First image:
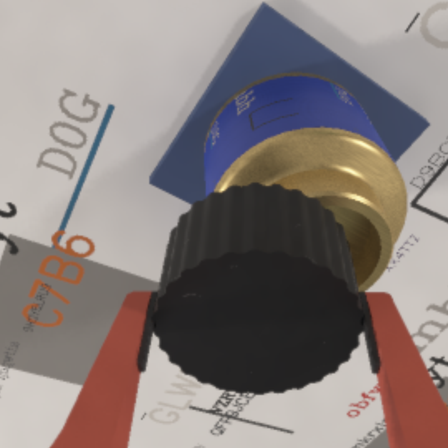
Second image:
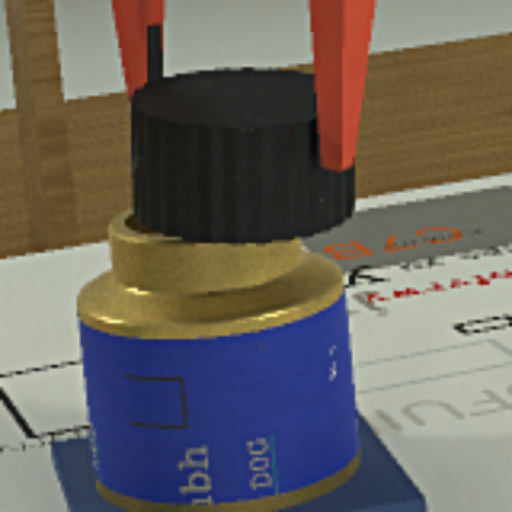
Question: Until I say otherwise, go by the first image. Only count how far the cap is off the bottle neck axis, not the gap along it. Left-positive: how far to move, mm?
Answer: -19.2 mm
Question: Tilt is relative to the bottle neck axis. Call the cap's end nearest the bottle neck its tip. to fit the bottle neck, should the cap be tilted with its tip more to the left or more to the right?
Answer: left
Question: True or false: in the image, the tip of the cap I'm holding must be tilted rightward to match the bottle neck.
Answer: False
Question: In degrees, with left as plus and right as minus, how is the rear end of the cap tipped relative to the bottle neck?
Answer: +6°
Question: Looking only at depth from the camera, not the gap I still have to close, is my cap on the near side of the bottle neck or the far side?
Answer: It's on the near side.
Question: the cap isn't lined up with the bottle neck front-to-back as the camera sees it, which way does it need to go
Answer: back, away from the camera
